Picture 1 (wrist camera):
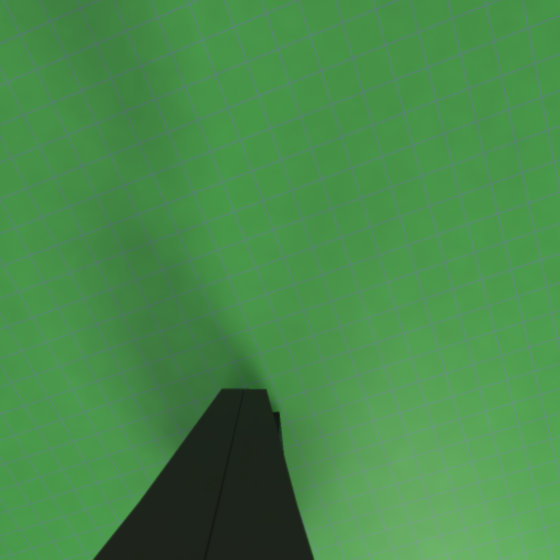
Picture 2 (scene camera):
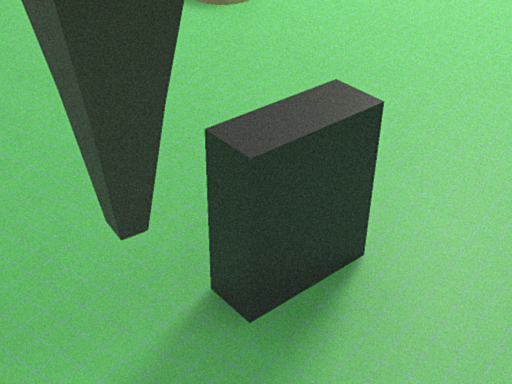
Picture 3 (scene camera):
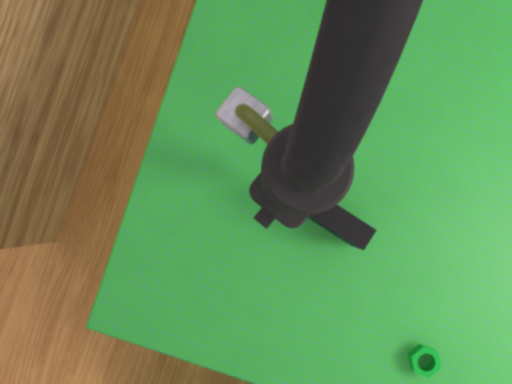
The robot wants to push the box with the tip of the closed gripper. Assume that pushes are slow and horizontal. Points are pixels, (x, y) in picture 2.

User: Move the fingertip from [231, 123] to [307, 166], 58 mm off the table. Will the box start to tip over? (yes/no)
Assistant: yes
